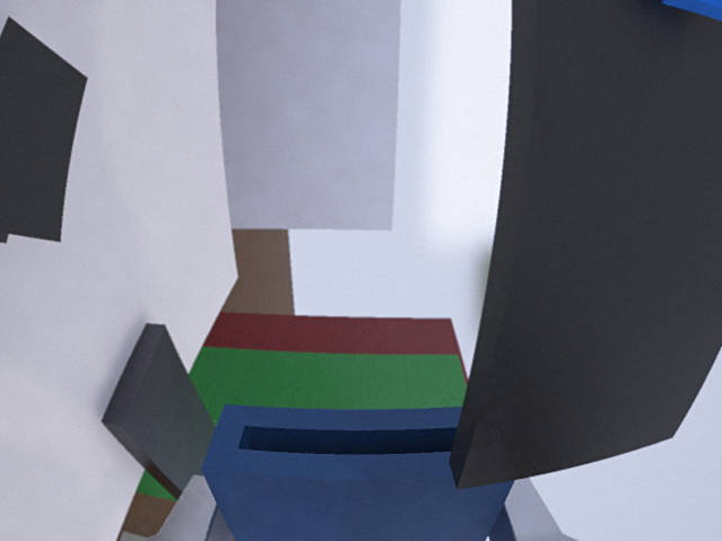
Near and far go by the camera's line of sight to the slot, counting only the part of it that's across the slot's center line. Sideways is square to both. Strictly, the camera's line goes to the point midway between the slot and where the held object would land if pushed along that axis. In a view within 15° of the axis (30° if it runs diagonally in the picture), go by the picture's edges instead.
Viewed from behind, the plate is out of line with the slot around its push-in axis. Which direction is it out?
Counterclockwise
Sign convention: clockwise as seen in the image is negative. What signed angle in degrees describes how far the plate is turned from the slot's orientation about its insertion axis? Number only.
3.8
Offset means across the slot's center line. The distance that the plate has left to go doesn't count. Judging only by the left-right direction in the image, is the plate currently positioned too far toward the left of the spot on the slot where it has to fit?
No
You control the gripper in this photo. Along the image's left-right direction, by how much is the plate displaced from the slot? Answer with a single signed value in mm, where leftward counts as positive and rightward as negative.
-32.8 mm
